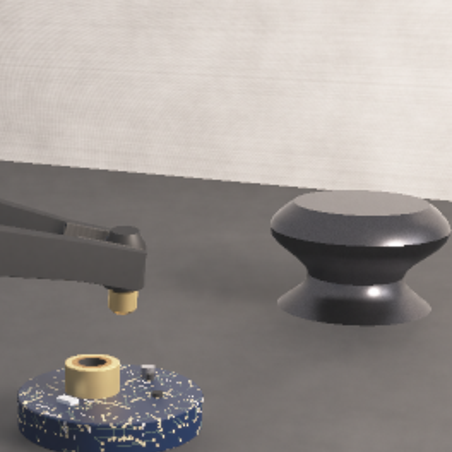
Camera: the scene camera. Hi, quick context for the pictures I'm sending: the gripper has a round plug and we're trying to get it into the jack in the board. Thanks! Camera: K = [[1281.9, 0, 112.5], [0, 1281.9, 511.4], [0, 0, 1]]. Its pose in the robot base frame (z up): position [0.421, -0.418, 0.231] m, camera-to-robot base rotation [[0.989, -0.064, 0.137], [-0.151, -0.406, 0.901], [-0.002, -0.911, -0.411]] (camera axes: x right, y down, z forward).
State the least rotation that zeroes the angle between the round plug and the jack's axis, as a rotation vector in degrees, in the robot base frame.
[-7, -1, 0]
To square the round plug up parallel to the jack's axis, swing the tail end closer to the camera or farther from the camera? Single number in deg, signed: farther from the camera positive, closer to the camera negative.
+7
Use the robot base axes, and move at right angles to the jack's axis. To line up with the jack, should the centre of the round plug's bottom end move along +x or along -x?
-x
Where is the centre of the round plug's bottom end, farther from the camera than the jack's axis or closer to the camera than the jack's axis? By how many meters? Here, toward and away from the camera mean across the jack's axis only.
Hard to tell from this view: probably between 0.0030 m closer and 0.0100 m farther. A closer look or another angle would help.
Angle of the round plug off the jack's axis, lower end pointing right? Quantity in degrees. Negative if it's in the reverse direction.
-2
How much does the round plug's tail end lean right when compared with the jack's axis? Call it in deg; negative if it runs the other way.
+2
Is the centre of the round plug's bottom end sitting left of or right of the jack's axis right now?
Right
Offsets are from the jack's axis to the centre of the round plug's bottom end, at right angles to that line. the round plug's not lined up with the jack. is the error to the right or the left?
to the right
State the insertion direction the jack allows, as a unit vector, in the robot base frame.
[0.00, 0.00, -1.00]
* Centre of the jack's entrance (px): (92, 362)
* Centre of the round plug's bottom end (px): (122, 310)
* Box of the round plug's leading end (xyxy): [112, 306, 132, 314]
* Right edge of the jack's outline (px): (106, 361)
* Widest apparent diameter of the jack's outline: 29 px
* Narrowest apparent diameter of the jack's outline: 9 px
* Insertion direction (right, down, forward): [0.00, 0.91, 0.41]
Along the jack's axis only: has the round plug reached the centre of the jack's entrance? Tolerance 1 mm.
No
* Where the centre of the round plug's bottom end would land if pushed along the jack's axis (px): (122, 361)
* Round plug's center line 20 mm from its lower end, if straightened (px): (122, 271)
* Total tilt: 7°
